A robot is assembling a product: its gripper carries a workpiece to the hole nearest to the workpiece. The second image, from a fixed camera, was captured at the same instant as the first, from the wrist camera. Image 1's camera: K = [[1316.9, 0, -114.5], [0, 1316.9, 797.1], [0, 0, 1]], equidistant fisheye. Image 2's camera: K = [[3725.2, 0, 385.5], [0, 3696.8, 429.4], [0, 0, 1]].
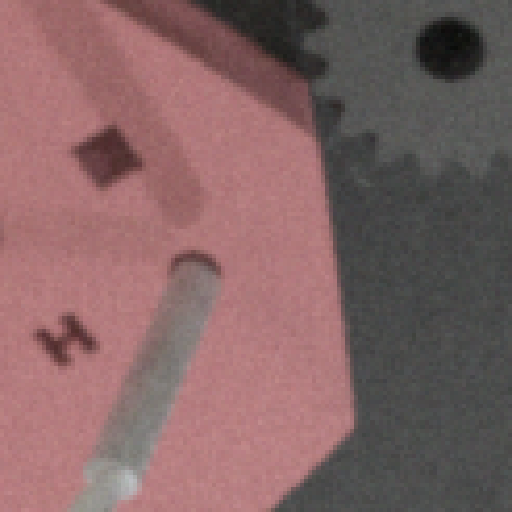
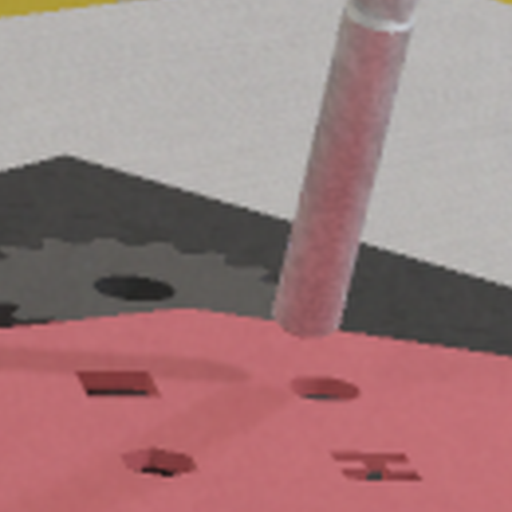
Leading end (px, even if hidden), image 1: (197, 278)
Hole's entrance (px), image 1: (194, 274)
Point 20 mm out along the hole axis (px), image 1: (192, 343)
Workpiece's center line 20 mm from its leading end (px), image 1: (158, 368)
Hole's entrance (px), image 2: (323, 388)
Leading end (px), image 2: (304, 322)
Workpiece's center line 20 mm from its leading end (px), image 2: (340, 176)
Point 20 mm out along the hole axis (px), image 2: (342, 218)
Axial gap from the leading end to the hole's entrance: 7 mm
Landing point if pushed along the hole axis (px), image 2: (298, 381)
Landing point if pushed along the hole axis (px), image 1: (198, 256)

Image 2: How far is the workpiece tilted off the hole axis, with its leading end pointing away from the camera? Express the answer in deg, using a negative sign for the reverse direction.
18

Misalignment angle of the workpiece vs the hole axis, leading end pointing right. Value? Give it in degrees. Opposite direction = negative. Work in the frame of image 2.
-6

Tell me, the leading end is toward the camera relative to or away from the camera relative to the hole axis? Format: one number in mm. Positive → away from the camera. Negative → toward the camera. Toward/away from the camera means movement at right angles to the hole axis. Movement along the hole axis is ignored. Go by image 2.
2

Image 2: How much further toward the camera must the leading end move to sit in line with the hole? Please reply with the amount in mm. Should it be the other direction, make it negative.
2

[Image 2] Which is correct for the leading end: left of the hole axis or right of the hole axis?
Left

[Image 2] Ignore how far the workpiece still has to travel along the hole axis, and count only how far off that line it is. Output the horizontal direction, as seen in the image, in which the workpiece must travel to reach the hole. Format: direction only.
right

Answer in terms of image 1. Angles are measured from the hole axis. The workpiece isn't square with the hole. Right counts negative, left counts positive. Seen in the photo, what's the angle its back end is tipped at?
15°
